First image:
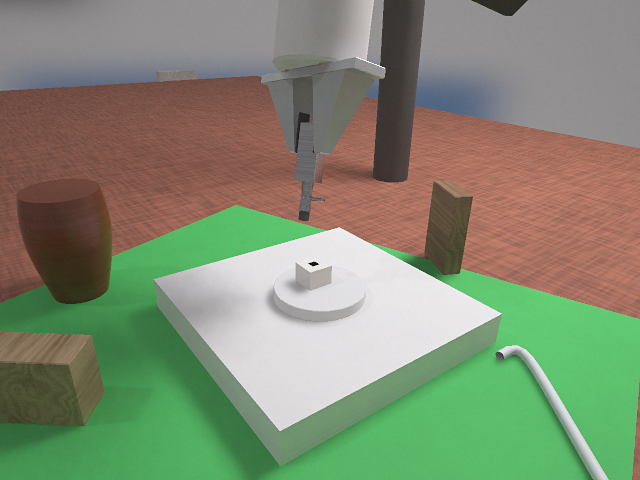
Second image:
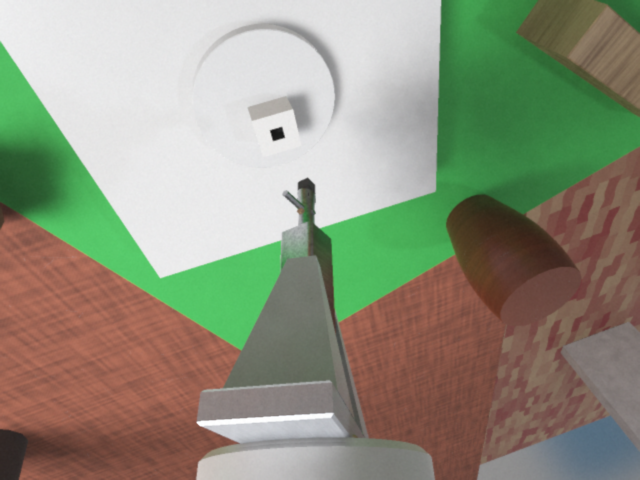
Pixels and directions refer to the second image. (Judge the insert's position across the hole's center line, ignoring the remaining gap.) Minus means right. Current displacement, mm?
-3 mm
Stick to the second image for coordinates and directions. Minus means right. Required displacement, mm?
3 mm
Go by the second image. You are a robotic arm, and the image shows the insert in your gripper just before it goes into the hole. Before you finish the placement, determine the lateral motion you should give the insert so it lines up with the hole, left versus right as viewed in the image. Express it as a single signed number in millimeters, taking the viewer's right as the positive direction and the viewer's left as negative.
-3 mm
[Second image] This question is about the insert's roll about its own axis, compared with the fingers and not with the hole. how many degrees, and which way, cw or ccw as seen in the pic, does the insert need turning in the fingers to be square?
22° cw
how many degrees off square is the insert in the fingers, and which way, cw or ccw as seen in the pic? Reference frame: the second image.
22° ccw
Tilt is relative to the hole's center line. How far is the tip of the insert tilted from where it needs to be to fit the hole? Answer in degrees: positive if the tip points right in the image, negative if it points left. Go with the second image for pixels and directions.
+17°
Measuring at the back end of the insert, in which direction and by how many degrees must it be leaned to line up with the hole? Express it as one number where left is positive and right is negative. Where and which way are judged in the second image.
-17°
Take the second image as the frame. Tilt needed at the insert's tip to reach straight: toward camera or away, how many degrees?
Away, 10°
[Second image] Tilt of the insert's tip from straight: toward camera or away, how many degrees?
Toward, 10°
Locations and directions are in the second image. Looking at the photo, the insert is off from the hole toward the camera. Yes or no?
No
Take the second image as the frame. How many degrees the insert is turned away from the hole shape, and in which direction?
24° counterclockwise
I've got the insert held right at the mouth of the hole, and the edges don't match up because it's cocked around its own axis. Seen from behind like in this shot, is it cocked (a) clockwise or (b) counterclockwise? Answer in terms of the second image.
b
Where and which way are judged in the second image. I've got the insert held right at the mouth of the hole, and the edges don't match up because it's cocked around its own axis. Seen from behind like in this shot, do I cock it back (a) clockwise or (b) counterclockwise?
a
